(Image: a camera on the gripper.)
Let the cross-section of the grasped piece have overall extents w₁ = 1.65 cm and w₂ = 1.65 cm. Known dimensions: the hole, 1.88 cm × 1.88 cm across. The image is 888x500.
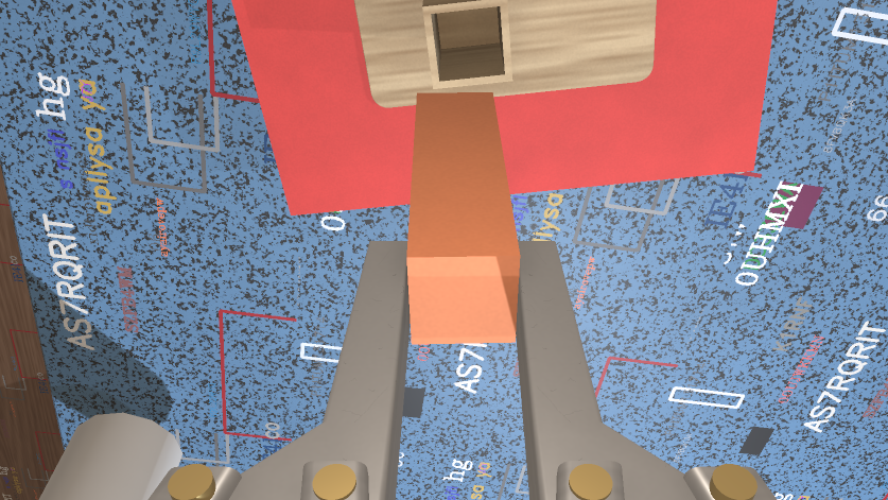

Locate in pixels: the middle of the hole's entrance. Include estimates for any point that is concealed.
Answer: (468, 45)
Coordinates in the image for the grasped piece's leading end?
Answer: (455, 128)
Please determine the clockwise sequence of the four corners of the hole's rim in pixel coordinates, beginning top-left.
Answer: (430, 13), (500, 6), (504, 74), (439, 81)
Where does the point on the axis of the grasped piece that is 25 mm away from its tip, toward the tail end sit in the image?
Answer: (457, 180)
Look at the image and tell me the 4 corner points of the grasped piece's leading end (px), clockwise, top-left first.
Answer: (416, 93), (492, 92), (491, 161), (419, 162)
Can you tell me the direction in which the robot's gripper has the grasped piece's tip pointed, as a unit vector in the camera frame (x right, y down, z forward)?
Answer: [-0.03, -0.59, 0.81]
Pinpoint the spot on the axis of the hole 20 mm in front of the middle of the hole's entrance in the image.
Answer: (470, 68)
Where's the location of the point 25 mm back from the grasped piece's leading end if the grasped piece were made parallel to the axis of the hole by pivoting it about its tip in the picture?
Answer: (455, 179)
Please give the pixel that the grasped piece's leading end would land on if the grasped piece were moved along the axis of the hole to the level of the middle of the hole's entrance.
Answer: (455, 56)
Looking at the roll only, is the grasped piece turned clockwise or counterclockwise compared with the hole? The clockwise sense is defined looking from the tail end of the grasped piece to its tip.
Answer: clockwise
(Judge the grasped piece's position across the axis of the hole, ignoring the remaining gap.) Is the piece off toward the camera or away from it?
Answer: away
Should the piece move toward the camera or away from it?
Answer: toward
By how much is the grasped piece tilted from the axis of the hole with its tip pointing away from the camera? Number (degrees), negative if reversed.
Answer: -1
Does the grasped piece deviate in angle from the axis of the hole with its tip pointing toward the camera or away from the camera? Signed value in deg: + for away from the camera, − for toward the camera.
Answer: -1
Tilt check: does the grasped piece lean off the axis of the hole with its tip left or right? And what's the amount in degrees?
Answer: 1° left
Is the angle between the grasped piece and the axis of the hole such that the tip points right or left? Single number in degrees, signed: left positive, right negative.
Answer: 1
